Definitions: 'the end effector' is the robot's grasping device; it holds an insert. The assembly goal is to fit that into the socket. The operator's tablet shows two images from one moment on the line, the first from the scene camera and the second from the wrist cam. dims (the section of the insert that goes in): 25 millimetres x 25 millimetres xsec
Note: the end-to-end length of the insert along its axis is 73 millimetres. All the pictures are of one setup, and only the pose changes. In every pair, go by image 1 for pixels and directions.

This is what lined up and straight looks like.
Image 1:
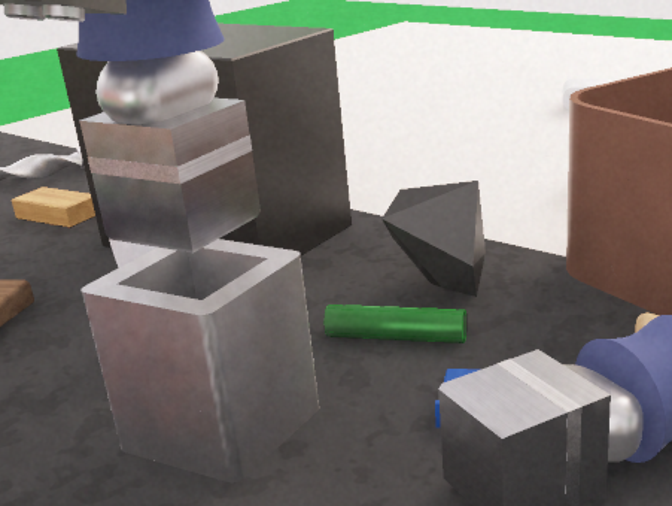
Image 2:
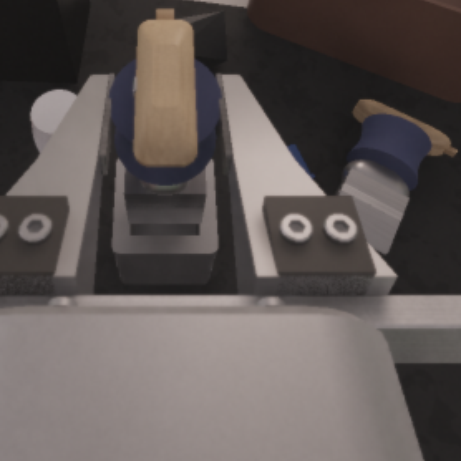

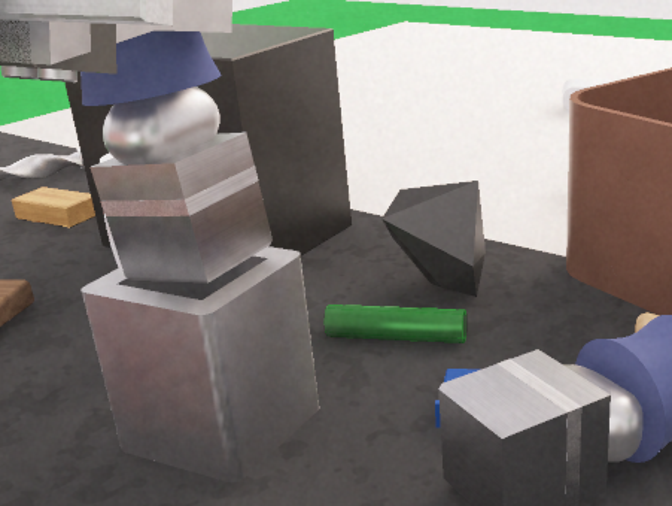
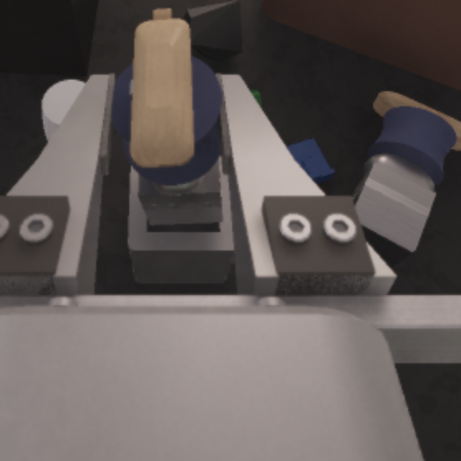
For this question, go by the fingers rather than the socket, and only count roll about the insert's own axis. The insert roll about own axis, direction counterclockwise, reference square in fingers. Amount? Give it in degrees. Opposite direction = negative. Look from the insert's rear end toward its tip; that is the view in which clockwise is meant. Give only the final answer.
0
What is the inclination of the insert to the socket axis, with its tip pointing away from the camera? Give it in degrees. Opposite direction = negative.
-5
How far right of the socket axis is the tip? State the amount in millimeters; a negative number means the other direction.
2.1
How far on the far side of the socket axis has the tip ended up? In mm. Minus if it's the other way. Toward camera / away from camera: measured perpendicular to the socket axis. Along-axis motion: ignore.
0.5
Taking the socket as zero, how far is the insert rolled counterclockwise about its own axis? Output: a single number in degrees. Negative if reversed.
0
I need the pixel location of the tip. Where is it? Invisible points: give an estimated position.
[201, 262]
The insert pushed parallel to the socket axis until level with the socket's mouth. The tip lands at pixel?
[202, 268]
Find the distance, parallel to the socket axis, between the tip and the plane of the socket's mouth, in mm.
1.6 mm

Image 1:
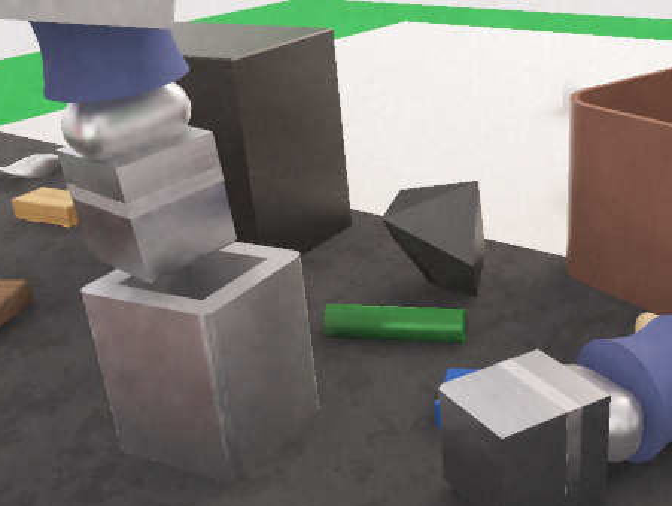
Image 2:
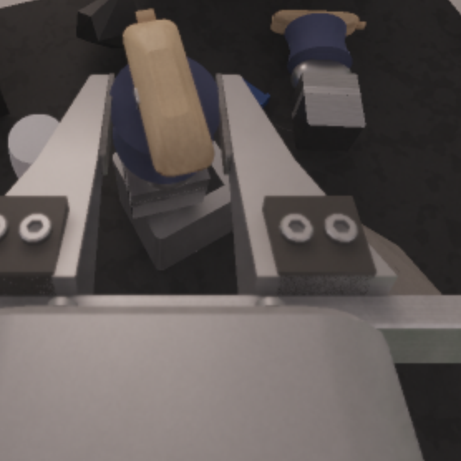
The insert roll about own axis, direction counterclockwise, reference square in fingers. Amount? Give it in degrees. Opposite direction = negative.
13
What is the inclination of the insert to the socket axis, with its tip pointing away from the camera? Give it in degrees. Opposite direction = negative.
3
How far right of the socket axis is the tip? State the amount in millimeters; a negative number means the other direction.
-5.8
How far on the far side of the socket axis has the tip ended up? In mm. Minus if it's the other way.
5.3
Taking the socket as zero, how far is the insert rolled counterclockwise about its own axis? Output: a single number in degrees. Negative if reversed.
-16
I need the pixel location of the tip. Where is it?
[164, 250]
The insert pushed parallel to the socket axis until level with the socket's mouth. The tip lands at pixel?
[167, 266]
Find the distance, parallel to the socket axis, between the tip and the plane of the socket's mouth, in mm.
4.1 mm

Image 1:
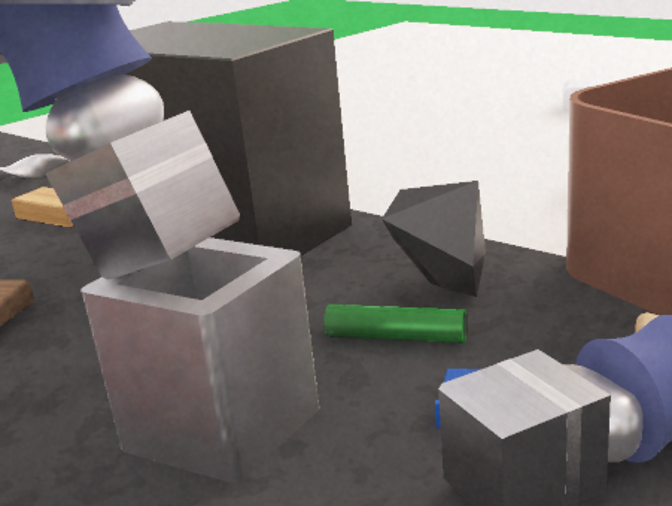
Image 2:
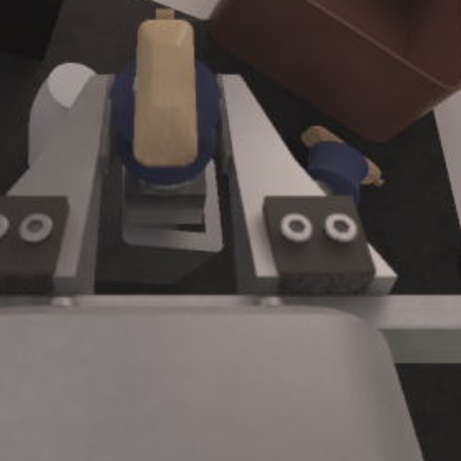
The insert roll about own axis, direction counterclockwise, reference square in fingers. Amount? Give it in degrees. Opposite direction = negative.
0
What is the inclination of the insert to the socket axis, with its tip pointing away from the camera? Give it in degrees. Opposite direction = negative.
-14
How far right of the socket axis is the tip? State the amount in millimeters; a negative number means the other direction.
-3.6
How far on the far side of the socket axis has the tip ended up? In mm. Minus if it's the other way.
2.9
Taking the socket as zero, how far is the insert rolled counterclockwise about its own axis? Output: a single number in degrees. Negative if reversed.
-2
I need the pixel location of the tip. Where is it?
[173, 249]
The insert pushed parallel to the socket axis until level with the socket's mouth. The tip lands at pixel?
[177, 268]
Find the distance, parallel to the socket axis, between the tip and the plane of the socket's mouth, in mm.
4.9 mm

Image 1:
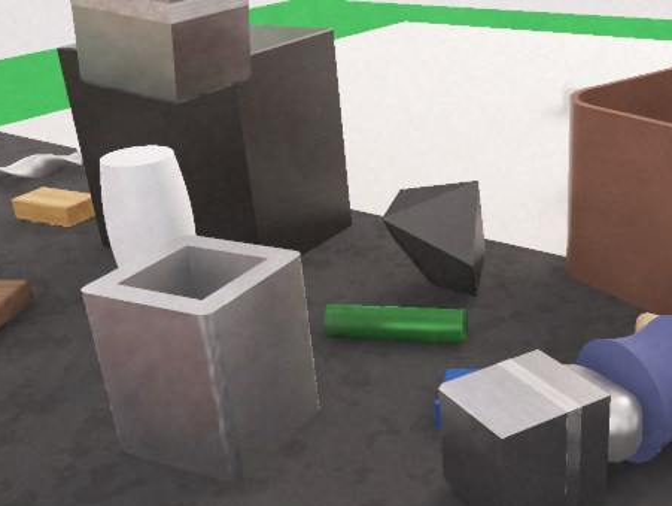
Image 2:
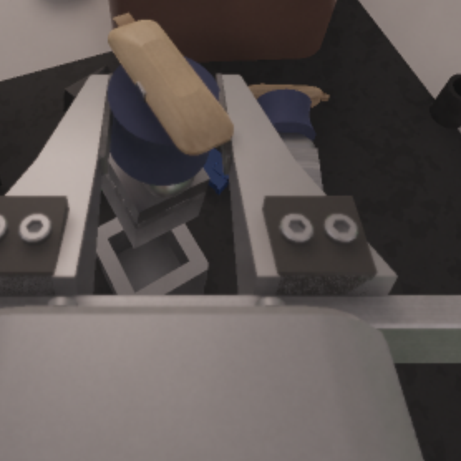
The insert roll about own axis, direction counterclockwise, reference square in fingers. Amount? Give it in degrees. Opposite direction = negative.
30
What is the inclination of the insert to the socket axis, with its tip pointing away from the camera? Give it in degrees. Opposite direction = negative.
5
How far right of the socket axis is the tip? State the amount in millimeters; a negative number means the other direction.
2.0
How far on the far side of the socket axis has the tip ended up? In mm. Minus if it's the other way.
-1.5
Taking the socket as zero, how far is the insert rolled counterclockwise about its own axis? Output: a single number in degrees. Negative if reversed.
0
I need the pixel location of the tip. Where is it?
[168, 81]
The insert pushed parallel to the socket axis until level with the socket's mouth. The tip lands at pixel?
[202, 271]
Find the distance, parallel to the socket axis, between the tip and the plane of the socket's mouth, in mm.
44.4 mm

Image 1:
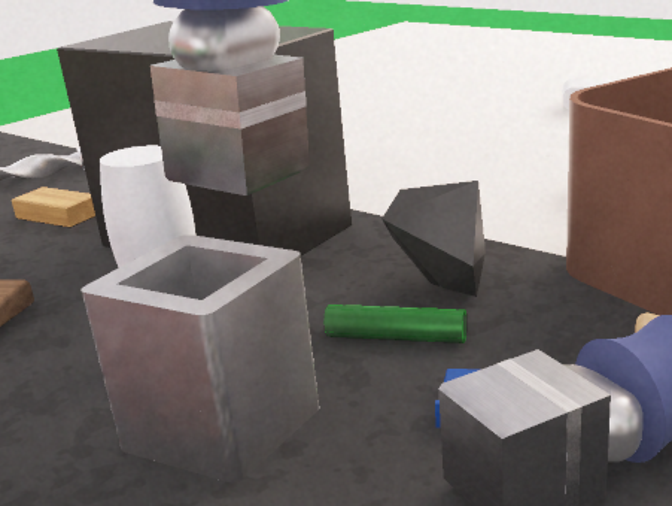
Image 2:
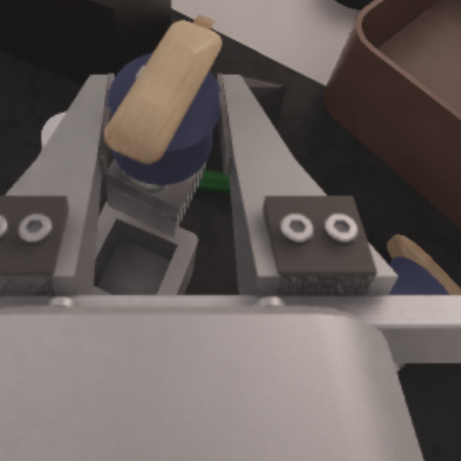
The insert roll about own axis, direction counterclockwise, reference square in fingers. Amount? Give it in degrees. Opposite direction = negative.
-26
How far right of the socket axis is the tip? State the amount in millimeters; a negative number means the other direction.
14.4
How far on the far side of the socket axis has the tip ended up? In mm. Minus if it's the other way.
16.3
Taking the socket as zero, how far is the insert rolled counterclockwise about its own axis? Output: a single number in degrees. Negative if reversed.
-2
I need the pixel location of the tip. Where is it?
[239, 175]
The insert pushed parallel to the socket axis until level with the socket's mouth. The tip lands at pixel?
[248, 238]
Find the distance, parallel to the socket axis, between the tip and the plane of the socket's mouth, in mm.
16.8 mm
